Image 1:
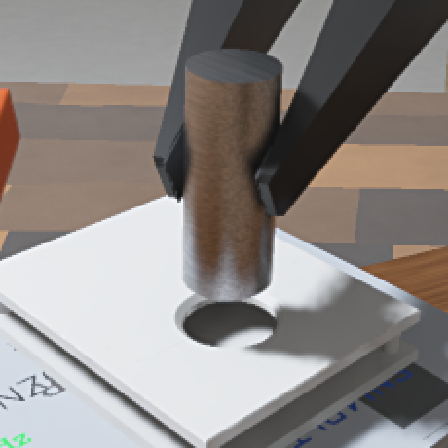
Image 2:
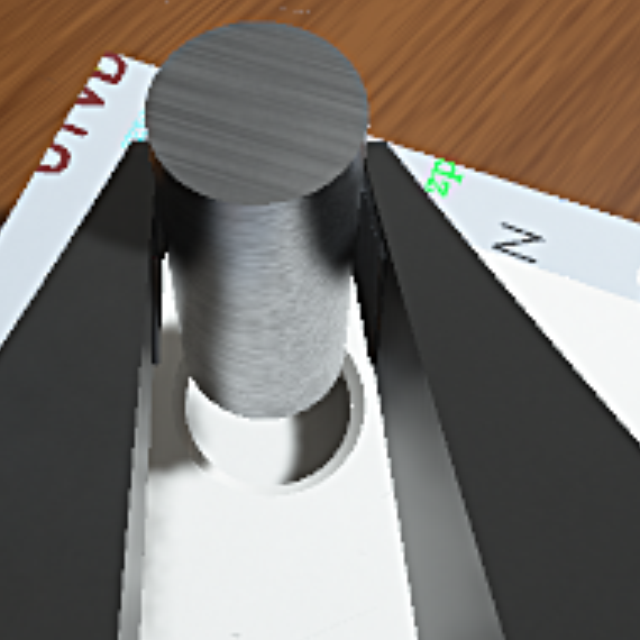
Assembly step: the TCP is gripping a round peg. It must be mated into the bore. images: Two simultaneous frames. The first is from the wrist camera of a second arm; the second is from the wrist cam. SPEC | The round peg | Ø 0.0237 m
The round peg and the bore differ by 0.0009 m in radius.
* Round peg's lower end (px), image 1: (227,275)
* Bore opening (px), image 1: (229,315)
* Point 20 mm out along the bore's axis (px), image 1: (229,249)
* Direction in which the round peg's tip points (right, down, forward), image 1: [-0.06, 0.94, 0.33]
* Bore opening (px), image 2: (268,397)
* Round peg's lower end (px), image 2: (263,340)
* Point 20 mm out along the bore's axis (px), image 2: (271,344)
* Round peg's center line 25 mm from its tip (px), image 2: (260,258)
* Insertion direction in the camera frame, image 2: [0.02, 0.60, 0.80]
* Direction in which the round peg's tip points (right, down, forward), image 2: [0.06, 0.60, 0.80]
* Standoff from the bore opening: 14 mm
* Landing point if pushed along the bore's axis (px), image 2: (261,378)
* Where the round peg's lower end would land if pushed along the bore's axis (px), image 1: (227,322)
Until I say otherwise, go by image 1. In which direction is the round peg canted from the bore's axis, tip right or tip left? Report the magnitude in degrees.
2° left
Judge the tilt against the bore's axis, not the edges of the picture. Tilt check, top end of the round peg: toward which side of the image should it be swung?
Left
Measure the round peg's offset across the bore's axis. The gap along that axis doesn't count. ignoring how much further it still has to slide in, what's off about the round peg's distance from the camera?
it's too close
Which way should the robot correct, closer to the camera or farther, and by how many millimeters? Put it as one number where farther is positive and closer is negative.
+3 mm
